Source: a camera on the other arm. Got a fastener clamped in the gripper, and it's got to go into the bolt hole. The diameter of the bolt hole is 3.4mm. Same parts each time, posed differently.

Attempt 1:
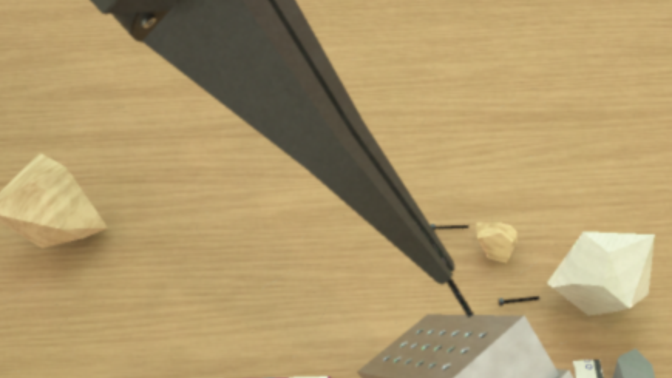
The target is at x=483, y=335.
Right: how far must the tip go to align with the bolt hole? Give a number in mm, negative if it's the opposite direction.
0.0
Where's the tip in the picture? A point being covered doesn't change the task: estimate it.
x=470, y=315
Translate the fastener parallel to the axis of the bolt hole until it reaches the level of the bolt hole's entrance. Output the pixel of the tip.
x=483, y=335

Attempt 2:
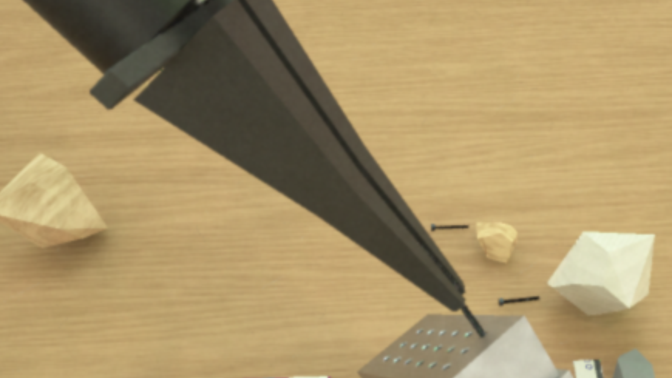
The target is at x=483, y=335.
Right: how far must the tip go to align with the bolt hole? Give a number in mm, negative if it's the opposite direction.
0.0
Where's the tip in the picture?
x=482, y=334
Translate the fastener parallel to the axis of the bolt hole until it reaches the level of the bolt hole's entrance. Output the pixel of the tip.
x=483, y=335

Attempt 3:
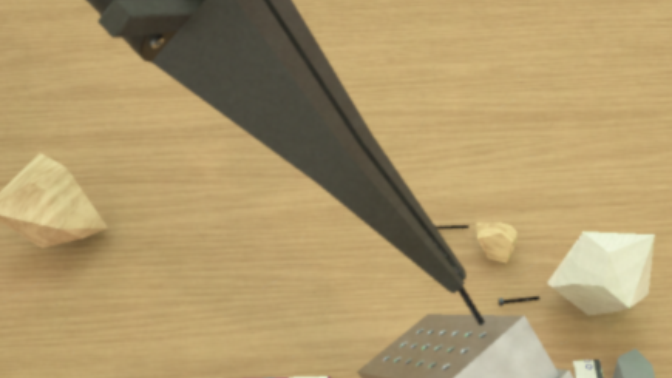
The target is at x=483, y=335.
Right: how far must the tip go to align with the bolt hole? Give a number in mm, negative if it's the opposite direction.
-2.1
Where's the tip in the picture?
x=482, y=323
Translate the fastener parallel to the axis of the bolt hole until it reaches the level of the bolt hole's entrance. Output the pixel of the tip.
x=487, y=332

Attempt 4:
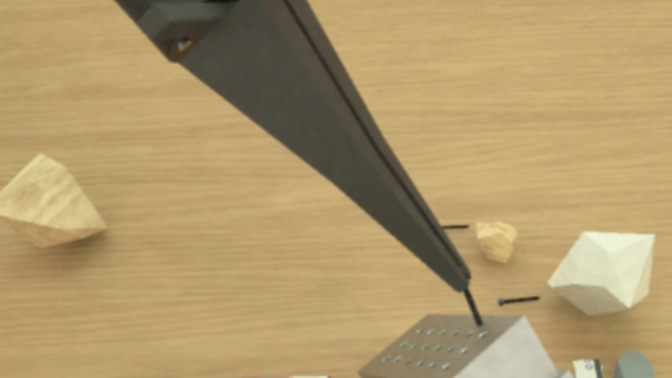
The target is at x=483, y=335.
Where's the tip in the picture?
x=480, y=325
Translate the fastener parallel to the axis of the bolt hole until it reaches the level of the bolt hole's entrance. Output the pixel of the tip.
x=480, y=326

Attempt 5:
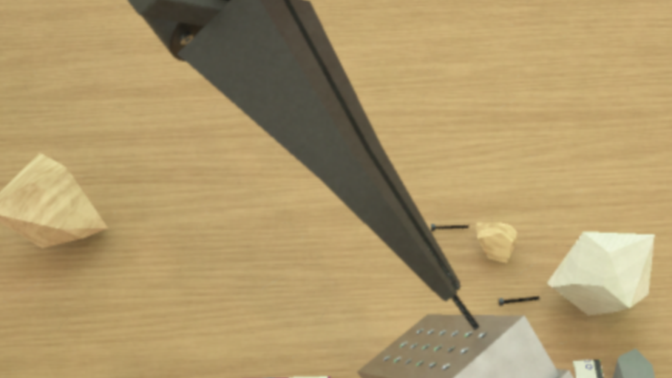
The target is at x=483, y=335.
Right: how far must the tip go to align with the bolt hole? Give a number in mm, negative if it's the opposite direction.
+0.6
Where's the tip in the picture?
x=476, y=327
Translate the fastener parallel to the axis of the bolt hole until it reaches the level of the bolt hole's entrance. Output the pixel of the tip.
x=478, y=330

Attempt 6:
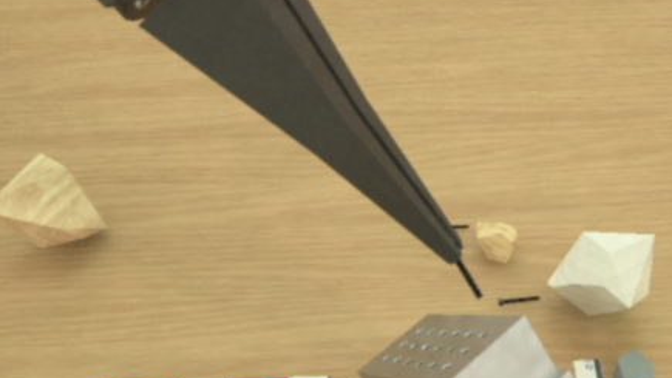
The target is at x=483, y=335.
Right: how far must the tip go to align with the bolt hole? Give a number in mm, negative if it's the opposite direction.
-6.6
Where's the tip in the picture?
x=480, y=297
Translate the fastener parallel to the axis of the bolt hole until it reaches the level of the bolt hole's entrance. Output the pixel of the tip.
x=498, y=327

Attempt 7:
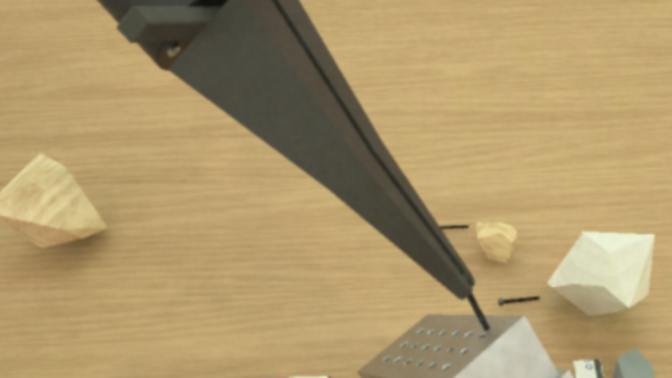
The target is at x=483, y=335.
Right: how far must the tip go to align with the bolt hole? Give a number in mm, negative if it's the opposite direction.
-2.7
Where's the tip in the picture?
x=487, y=329
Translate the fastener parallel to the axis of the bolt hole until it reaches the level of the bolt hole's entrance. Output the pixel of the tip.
x=487, y=330
